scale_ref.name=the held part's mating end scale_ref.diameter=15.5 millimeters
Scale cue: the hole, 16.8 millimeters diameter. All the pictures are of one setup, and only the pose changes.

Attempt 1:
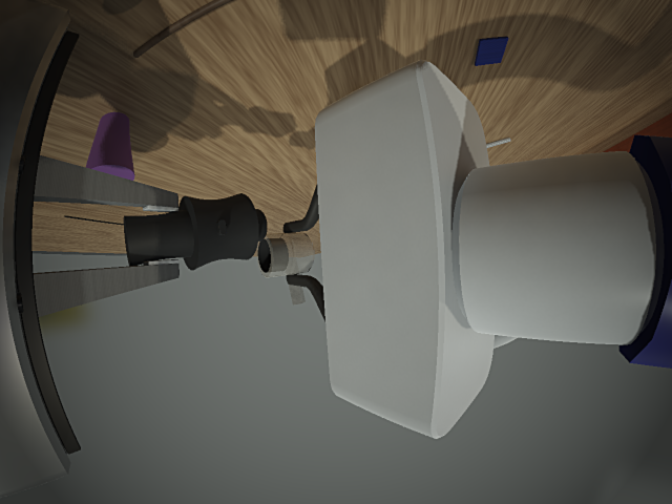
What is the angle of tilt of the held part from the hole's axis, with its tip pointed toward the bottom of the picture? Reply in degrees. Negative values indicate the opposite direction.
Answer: -4.5
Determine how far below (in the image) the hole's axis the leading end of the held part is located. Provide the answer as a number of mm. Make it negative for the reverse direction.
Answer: -15.0
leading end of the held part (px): (258, 225)
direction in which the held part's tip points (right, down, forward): [0.67, -0.15, 0.73]
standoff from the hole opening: 3.4 mm

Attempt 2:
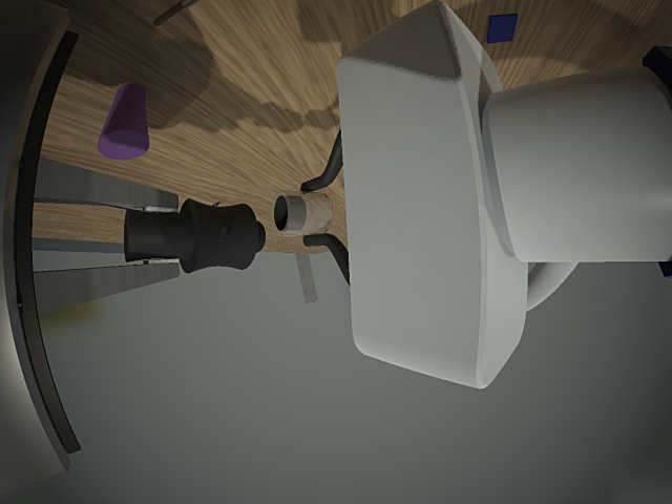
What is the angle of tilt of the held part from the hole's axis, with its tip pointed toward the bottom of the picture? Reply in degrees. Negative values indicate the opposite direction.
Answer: +3.4
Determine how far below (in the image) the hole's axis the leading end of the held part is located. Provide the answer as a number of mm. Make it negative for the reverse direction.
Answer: +11.0
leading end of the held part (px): (256, 236)
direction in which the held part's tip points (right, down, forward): [0.64, -0.02, 0.77]
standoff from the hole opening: 9.8 mm

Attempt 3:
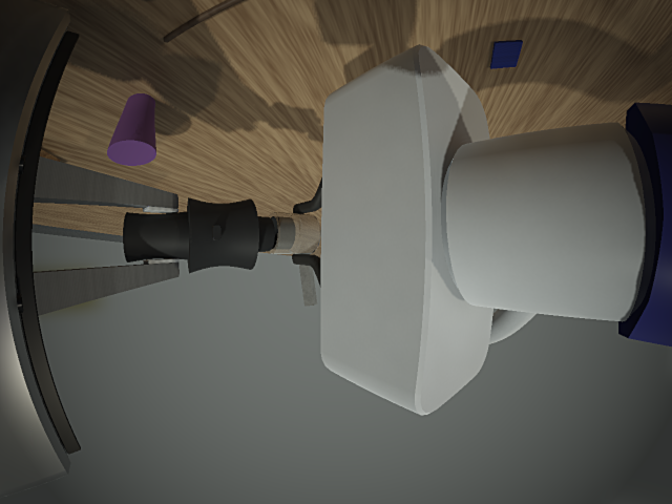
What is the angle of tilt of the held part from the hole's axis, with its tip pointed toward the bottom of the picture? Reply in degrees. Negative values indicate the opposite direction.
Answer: -2.3
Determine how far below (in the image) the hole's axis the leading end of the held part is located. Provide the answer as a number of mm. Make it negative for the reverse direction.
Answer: +0.7
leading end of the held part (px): (269, 234)
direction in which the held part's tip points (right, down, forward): [0.83, -0.04, 0.56]
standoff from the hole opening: 7.6 mm

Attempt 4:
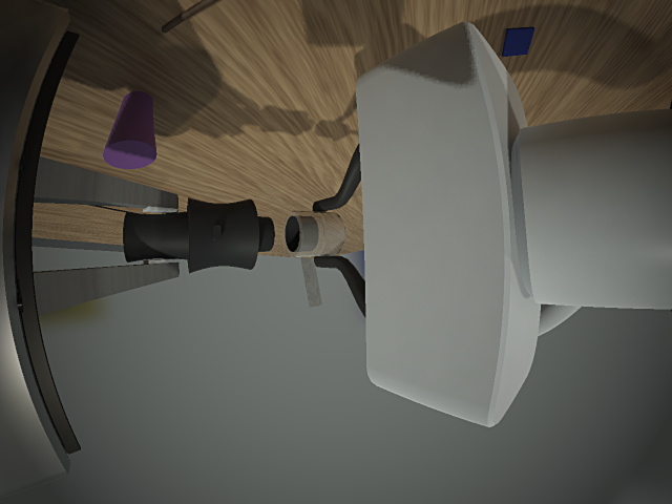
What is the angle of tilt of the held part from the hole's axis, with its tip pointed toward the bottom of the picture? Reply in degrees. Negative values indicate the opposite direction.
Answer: 0.0
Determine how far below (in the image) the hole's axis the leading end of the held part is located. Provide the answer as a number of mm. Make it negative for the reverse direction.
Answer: 0.0
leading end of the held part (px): (269, 234)
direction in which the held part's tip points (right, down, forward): [0.83, -0.04, 0.56]
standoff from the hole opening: 11.3 mm

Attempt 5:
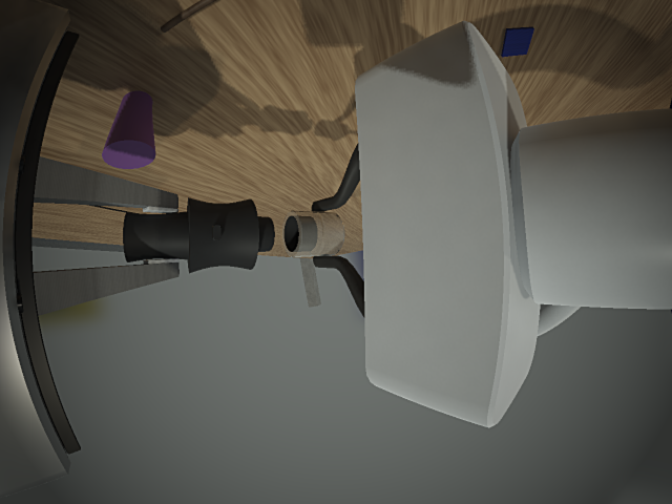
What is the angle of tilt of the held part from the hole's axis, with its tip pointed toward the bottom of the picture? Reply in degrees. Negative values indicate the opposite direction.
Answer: 0.0
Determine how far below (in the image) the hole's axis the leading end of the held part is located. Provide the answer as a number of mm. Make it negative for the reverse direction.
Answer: 0.0
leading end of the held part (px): (269, 234)
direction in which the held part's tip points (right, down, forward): [0.83, -0.04, 0.56]
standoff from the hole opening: 10.8 mm

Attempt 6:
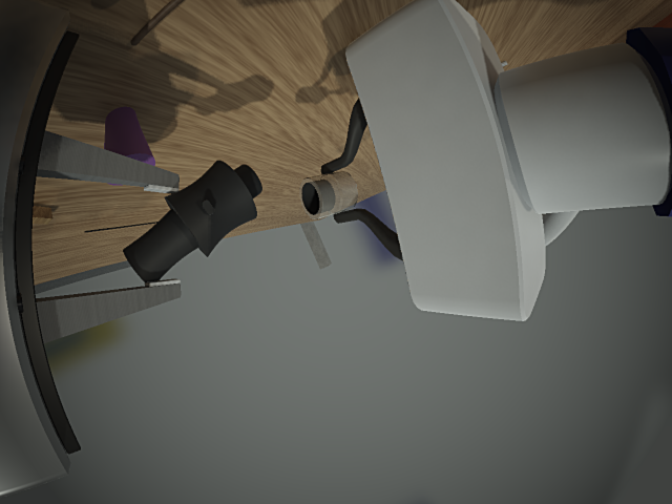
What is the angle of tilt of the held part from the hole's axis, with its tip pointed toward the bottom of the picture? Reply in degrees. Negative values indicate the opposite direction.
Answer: -20.5
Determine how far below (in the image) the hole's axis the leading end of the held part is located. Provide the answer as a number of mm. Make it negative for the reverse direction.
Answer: -15.7
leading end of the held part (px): (251, 178)
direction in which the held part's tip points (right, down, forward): [0.66, -0.63, 0.42]
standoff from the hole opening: 28.4 mm

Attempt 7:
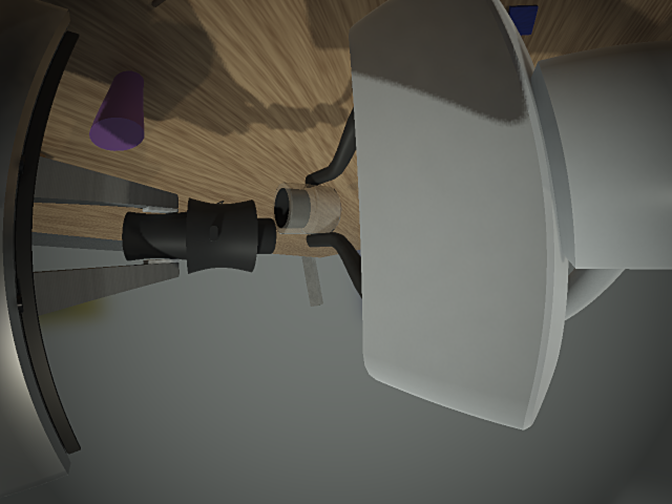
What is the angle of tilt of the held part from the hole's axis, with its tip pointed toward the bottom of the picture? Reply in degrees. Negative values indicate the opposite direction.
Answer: +1.0
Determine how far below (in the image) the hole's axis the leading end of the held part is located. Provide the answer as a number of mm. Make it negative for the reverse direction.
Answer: +11.9
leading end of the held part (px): (271, 236)
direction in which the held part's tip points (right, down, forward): [0.88, -0.01, 0.48]
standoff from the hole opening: 1.8 mm

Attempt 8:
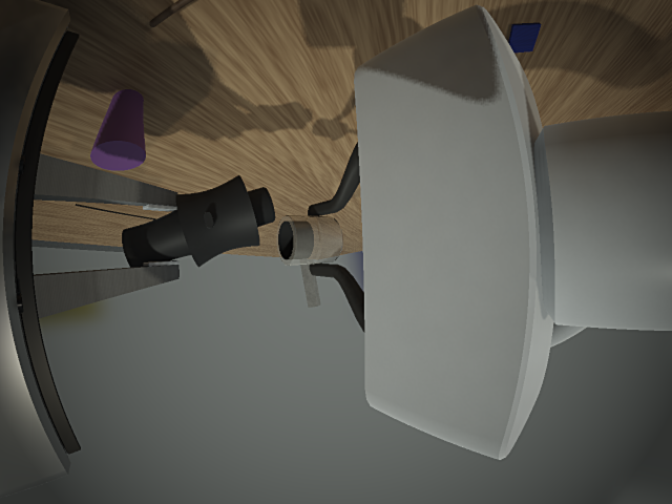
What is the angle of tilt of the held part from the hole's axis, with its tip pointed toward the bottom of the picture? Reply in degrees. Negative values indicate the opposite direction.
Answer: -17.9
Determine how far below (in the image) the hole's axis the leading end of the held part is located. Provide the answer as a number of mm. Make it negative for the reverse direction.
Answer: -15.3
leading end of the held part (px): (269, 204)
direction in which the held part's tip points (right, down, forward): [0.87, -0.33, 0.37]
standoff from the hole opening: 7.2 mm
